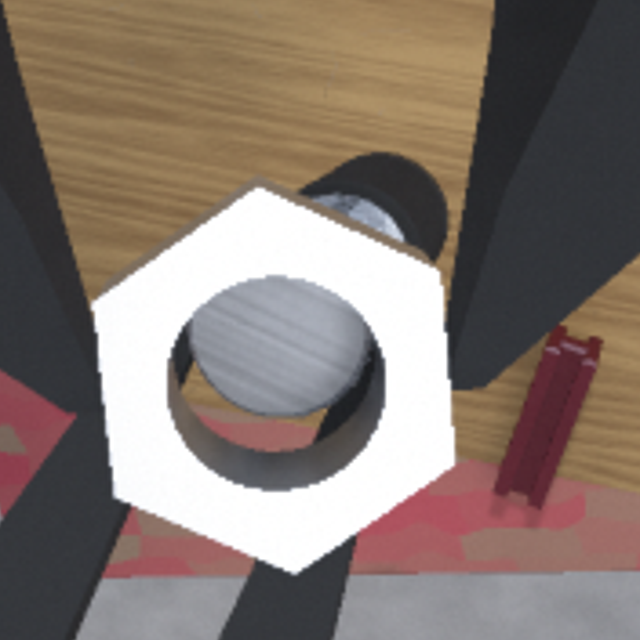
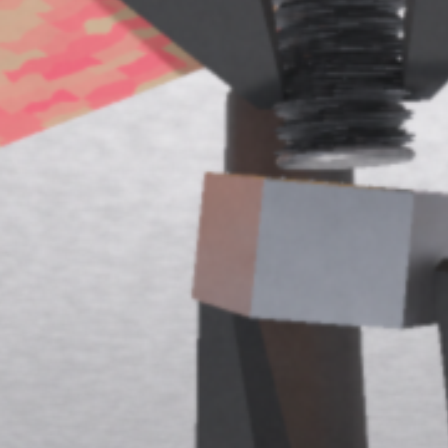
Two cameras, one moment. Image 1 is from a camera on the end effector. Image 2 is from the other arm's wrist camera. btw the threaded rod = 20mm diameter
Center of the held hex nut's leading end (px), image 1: (275, 353)
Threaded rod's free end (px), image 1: (278, 329)
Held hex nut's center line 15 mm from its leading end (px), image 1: (276, 381)
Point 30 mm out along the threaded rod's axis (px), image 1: (229, 381)
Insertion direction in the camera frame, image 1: [0.06, -0.18, 0.98]
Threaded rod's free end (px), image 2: (346, 164)
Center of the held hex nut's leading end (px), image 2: (340, 183)
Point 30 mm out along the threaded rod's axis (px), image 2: (357, 386)
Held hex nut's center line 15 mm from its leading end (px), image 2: (330, 294)
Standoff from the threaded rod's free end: 2.7 mm
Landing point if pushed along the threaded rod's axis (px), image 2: (339, 163)
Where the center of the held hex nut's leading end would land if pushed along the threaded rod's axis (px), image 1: (278, 349)
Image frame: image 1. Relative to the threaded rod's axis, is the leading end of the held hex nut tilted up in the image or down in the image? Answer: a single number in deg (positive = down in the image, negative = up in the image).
-1
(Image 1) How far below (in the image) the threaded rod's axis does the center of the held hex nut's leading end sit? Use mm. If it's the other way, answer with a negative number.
2.1
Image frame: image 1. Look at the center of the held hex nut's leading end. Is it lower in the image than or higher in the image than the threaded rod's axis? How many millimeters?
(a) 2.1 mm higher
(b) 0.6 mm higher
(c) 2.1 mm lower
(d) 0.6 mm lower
c
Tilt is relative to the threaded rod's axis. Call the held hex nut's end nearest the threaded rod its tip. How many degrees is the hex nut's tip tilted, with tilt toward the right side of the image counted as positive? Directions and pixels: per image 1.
-9°
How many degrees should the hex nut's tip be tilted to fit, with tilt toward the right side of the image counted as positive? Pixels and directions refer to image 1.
9°
